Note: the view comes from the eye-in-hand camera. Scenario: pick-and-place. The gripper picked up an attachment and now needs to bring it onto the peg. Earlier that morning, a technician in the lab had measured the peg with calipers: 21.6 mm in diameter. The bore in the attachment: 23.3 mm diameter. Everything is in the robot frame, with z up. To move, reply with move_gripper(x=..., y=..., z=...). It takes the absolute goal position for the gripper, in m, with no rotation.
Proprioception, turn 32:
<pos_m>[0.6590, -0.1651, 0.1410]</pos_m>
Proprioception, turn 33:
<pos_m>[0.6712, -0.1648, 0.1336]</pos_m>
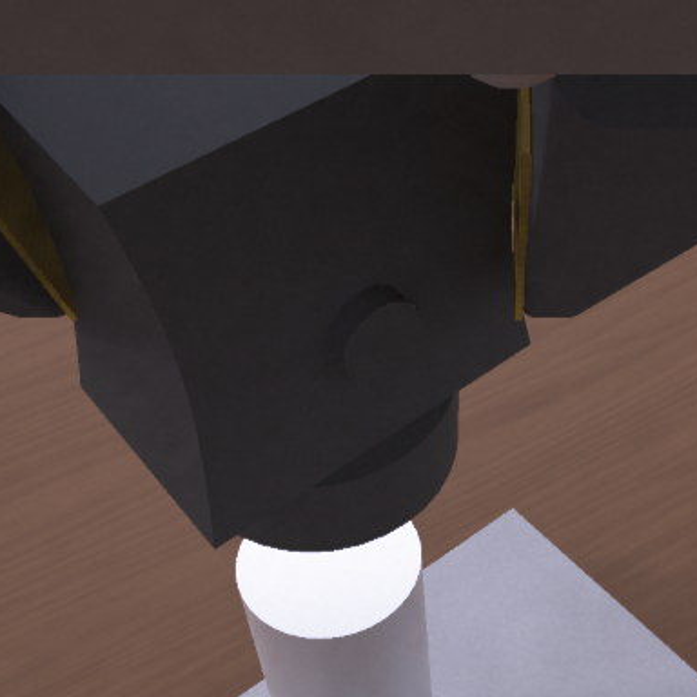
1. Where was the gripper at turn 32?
[0.6590, -0.1651, 0.1410]
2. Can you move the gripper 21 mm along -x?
move_gripper(x=0.6502, y=-0.1648, z=0.1336)
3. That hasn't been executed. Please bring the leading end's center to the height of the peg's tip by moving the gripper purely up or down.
move_gripper(x=0.6712, y=-0.1648, z=0.1108)
